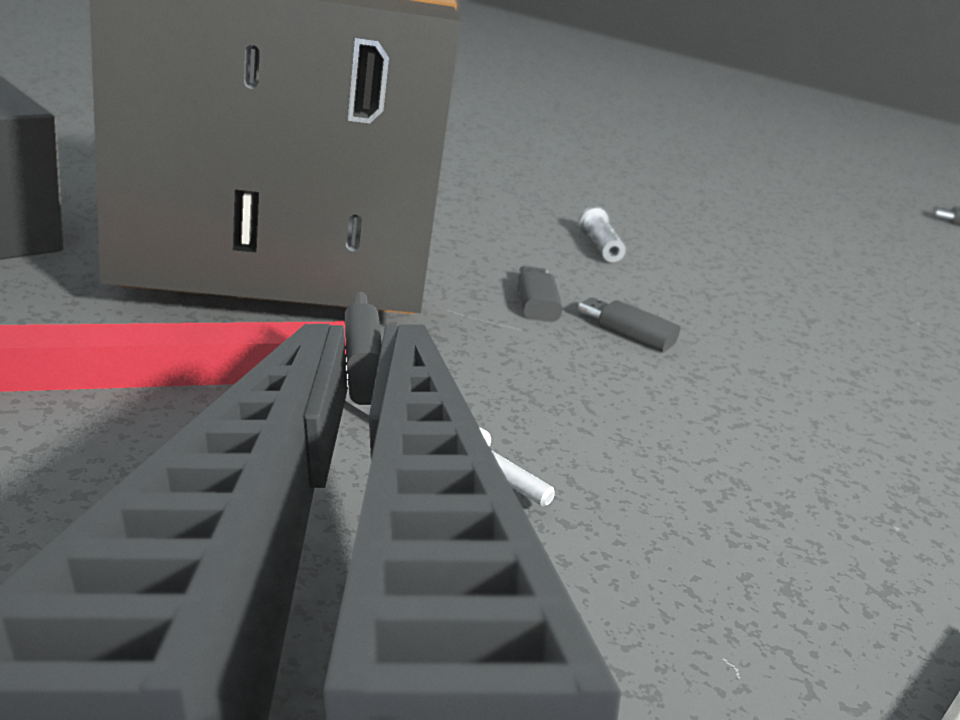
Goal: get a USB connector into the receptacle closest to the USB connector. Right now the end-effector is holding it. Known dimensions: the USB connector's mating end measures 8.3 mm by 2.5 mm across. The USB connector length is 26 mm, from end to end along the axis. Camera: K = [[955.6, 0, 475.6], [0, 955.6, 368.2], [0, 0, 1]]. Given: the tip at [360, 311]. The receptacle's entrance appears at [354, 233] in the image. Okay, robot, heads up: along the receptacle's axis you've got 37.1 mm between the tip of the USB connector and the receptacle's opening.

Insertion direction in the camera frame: [-0.10, -0.49, 0.87]
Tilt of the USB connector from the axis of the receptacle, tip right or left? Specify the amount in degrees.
2° left
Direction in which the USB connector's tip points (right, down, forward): [-0.14, -0.48, 0.87]
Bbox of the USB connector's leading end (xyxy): [353, 291, 368, 331]
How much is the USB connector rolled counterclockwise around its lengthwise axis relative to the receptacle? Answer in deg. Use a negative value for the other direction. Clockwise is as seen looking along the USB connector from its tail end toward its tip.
8
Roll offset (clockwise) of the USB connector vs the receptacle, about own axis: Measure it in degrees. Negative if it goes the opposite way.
-8
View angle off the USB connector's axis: 25°
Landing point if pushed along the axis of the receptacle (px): [361, 237]
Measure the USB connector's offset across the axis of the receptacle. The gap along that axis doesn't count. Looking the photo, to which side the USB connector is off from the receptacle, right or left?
Right
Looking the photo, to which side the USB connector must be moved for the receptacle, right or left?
Left
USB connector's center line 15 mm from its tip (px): [363, 348]
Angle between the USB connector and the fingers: 8°
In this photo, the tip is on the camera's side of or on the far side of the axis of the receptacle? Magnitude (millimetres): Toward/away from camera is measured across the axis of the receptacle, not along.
1 mm to the far side
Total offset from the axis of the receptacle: 2 mm
